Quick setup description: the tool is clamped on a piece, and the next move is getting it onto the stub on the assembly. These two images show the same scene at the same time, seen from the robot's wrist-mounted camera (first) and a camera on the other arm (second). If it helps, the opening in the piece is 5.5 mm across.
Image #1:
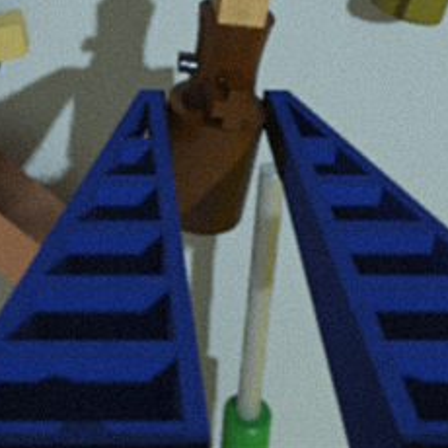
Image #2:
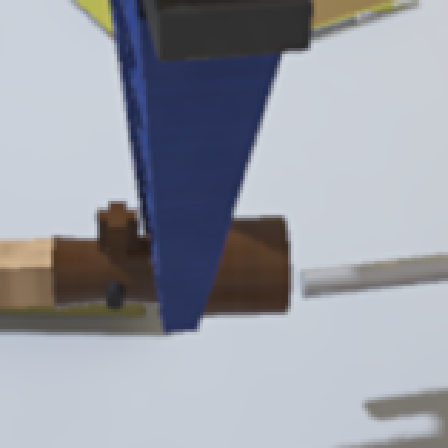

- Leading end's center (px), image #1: (196, 205)
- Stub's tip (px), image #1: (273, 168)
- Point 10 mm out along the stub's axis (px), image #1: (277, 123)
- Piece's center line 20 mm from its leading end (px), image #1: (218, 101)
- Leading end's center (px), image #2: (286, 264)
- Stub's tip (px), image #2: (300, 284)
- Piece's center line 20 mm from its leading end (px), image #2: (155, 269)
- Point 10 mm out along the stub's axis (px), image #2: (244, 291)
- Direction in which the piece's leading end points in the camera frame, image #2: [1.00, -0.03, 0.02]
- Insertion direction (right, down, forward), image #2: [0.99, -0.11, 0.10]
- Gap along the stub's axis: 7 mm
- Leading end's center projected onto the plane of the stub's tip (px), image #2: (330, 259)
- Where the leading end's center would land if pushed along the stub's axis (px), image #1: (194, 238)
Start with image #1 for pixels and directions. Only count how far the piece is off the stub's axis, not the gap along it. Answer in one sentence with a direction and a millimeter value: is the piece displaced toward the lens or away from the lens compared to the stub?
It is displaced 22 mm toward the lens.
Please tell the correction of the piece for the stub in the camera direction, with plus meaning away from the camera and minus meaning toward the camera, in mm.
+22 mm
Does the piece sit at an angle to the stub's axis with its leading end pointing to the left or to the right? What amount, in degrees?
6.8 degrees left
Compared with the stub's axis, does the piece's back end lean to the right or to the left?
Right
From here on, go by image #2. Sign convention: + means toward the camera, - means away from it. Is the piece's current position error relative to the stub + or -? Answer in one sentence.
The error is +.
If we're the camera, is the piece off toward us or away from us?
toward us
